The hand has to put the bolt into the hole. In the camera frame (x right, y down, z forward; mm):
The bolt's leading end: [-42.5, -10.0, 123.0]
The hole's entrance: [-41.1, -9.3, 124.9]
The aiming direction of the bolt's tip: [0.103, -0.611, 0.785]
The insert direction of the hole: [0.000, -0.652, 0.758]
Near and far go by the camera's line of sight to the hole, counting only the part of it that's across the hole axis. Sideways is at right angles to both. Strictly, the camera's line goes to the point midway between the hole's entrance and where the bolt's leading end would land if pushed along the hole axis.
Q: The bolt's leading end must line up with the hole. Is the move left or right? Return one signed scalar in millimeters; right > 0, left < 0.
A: 2

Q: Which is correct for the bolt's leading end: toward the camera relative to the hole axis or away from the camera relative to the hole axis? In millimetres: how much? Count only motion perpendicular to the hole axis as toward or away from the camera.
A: toward, 1 mm

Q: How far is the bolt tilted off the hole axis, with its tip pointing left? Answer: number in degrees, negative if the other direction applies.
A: -7
